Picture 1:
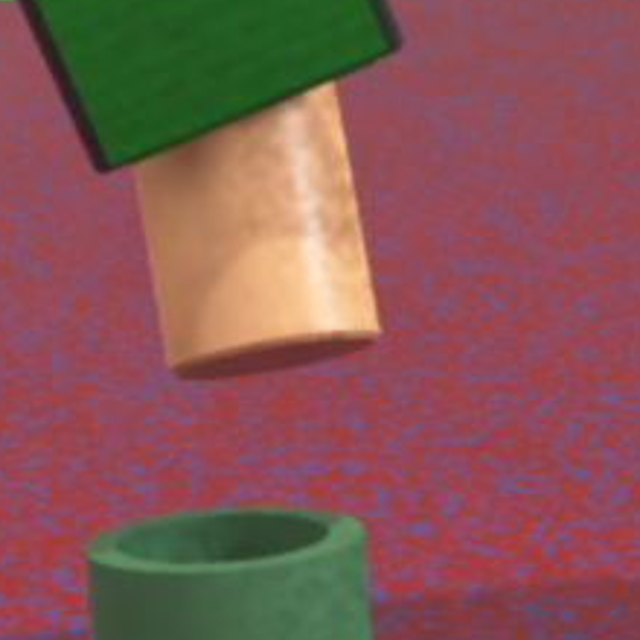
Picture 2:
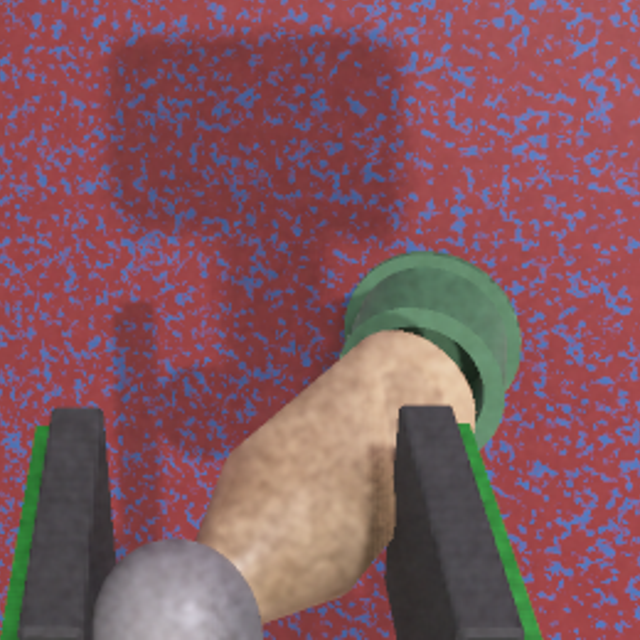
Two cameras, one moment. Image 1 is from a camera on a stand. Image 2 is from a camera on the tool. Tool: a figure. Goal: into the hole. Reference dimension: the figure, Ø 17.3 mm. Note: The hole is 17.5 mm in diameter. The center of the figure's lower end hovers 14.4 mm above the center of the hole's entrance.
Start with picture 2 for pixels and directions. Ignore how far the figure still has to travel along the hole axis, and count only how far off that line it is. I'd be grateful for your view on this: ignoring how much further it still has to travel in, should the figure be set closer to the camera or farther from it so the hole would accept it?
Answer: farther
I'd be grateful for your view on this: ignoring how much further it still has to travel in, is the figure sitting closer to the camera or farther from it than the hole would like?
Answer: closer
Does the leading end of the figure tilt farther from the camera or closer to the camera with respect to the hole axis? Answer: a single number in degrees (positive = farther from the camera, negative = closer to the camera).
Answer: -8
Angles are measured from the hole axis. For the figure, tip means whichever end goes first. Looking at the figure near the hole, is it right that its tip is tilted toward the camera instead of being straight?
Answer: Yes
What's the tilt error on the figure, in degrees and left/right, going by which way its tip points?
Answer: 17° right
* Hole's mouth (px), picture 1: [222, 538]
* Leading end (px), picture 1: [275, 358]
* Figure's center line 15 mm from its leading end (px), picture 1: [243, 178]
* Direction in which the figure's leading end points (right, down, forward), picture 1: [0.16, 0.98, -0.14]
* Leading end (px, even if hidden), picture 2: [410, 394]
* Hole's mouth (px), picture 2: [418, 386]
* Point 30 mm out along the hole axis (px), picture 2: [392, 498]
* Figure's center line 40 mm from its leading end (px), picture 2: [235, 573]
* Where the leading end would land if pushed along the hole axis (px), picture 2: [421, 350]
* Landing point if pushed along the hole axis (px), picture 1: [287, 532]
